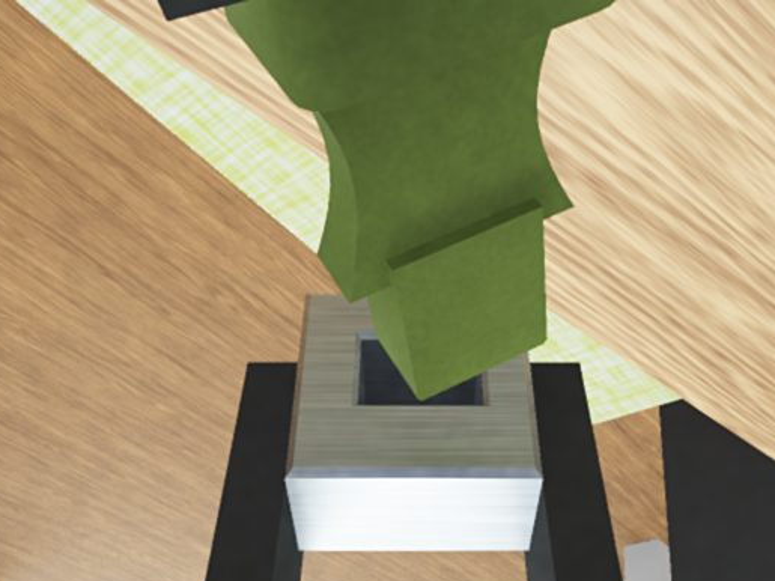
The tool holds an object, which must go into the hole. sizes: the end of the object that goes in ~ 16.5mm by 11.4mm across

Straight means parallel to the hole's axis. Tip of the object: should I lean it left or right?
Left.

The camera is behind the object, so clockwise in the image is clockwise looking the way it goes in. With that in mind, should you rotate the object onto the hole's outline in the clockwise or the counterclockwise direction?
Rotate it in the clockwise direction.

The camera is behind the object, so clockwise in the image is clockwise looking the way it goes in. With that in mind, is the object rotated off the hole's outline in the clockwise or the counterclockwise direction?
It's rotated off in the counterclockwise direction.

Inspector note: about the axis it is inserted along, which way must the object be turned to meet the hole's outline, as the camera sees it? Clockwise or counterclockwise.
clockwise

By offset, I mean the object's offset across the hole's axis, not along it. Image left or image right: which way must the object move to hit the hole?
Image left

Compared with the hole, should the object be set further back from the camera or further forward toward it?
Further back

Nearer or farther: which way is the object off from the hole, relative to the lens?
Nearer

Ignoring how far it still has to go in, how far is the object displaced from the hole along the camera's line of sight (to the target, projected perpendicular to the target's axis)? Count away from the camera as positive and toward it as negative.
-11.3 mm
